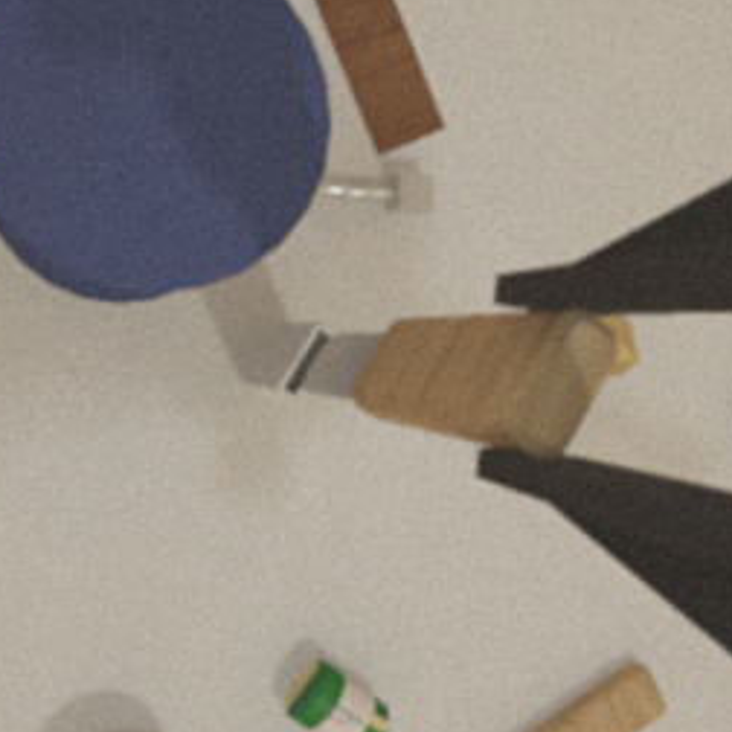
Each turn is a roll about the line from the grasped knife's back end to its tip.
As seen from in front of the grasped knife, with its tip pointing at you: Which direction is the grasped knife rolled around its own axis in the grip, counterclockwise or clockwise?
counterclockwise
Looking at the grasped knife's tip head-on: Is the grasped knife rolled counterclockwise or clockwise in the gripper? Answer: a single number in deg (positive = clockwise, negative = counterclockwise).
-26
